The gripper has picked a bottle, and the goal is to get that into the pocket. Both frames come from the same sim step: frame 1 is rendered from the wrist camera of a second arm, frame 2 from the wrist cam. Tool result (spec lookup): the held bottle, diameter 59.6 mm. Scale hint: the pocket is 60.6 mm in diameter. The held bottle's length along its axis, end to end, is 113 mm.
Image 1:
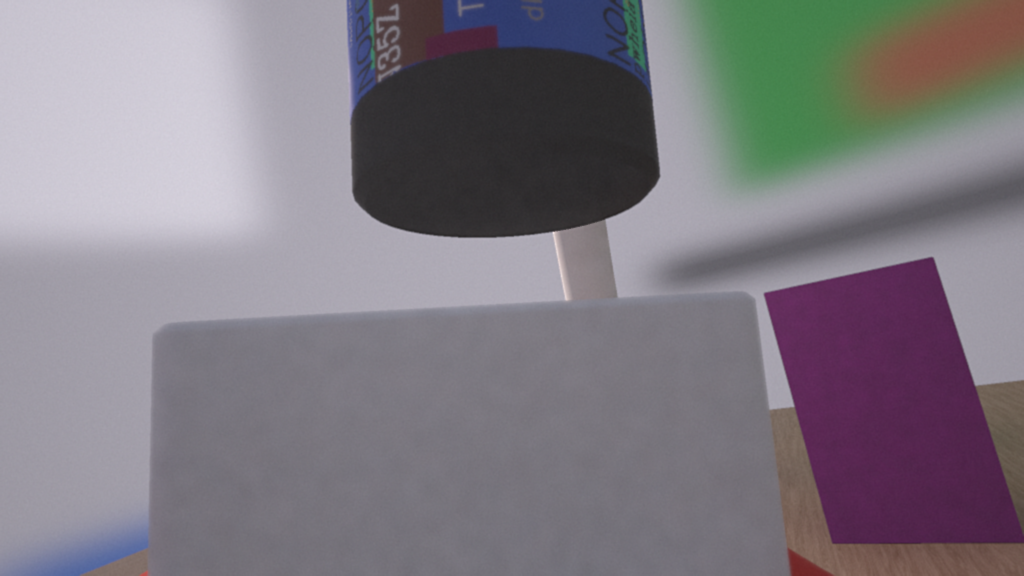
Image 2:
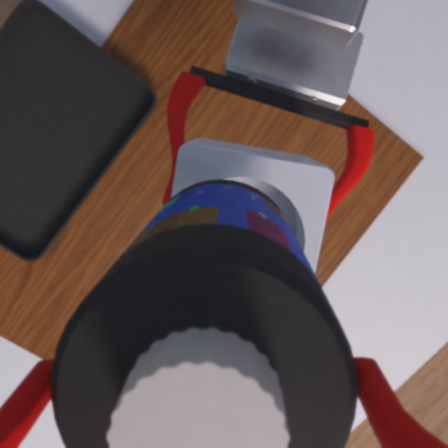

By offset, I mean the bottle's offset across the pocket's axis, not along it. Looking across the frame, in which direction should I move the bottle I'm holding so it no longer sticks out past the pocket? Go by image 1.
To the left.

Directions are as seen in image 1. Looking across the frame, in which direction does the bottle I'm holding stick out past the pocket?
To the right.
